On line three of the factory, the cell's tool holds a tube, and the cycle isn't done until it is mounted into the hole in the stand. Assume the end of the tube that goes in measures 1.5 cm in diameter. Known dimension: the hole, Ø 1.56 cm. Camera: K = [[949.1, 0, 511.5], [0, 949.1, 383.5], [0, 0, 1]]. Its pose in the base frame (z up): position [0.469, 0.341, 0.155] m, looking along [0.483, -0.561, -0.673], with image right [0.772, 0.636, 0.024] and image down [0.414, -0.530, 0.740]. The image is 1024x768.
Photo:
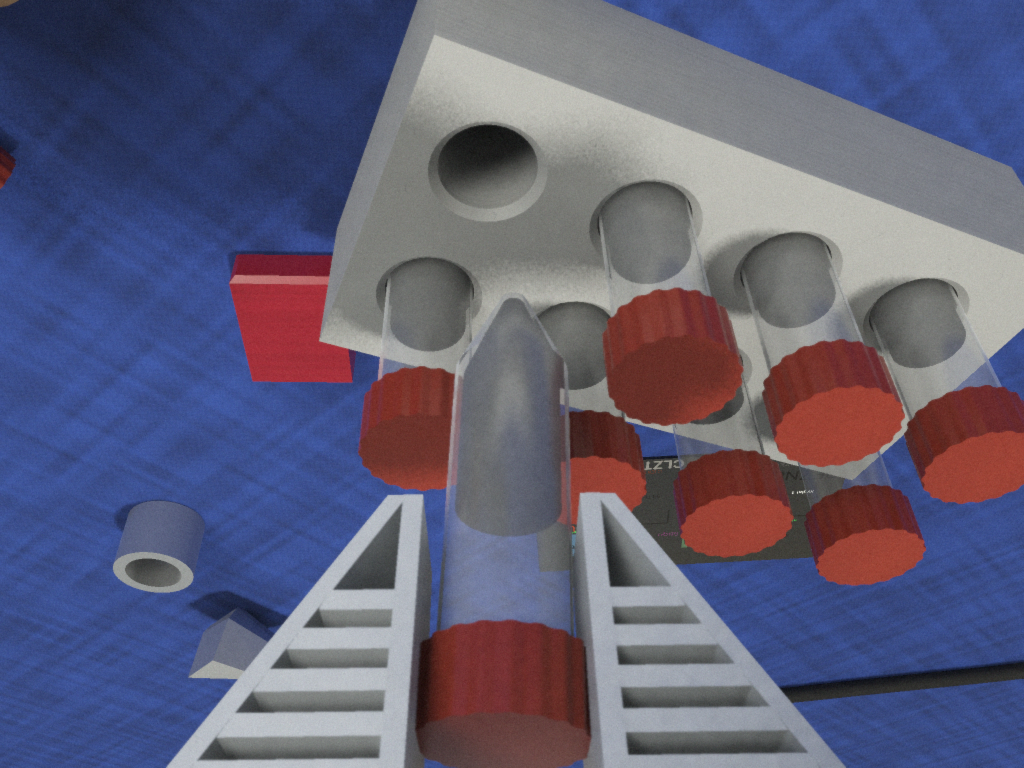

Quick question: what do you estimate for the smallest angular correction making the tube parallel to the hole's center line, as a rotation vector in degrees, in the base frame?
[-4, 0, 0]

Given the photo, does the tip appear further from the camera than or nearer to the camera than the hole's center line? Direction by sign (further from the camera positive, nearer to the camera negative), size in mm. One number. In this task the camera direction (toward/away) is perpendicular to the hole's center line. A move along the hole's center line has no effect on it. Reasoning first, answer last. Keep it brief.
Tip at (513, 301), hole at (487, 173)
Gap along the axis ≈ 23.5 mm
Pushed straight in, it lands at (509, 200)
Its miss has a component of 27.4 px further from the camera
Scale that way ≈ 5.28 px/mm
Offset = 27.4 / 5.28 = 5.2 mm
Answer: +5.2

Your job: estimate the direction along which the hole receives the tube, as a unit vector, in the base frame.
[0.00, 0.00, -1.00]

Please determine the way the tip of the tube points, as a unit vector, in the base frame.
[0.00, 0.07, -1.00]

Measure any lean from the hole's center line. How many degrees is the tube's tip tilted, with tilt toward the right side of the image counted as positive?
2°

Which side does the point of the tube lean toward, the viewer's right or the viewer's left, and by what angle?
The viewer's right, 2°

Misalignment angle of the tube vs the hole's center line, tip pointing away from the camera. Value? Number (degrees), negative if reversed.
-3

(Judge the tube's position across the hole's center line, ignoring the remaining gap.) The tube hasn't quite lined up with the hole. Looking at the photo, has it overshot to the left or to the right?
It has overshot to the right.

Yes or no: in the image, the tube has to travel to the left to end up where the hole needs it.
Yes

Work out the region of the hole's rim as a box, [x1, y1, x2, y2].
[437, 129, 538, 214]

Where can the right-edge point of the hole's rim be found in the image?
(538, 172)

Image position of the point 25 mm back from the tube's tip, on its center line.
(509, 445)

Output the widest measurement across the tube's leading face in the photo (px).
26

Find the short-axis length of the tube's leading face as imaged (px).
18

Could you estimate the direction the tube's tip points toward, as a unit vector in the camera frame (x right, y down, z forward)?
[0.02, -0.78, 0.63]

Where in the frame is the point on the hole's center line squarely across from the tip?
(489, 274)

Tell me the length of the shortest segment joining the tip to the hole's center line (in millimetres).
6.2
